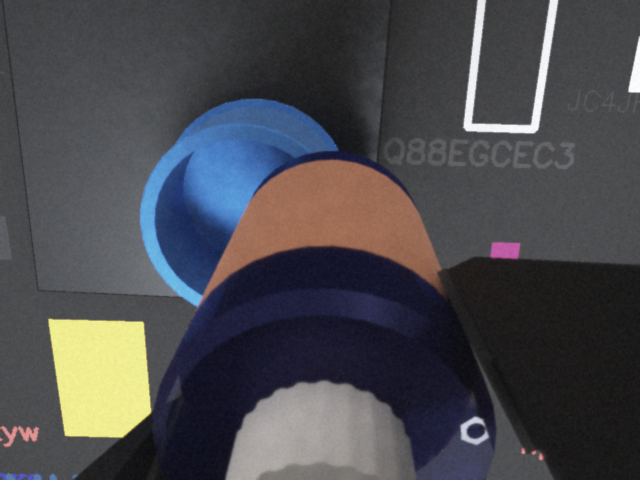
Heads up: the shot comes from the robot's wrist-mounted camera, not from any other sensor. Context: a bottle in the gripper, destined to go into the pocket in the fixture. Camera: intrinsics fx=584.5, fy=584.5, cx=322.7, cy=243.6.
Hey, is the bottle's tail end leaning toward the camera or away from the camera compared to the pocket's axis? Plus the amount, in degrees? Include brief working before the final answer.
If it were straight, the bottle would be seen about 19° from end-on
It's seen about 21° from end-on
Its tail end leans 21 - 19 = 2° away from the camera, so its leading end points toward the camera
So: 2° away
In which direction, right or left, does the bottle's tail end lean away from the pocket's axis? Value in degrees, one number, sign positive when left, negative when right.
1
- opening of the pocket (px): (243, 227)
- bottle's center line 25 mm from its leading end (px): (329, 284)
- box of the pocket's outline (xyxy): [154, 139, 330, 306]
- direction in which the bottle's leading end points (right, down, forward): [0.03, -0.36, 0.93]
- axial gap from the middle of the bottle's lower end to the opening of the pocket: 5.1 mm
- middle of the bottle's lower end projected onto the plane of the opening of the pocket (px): (331, 228)
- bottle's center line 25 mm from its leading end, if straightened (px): (333, 281)
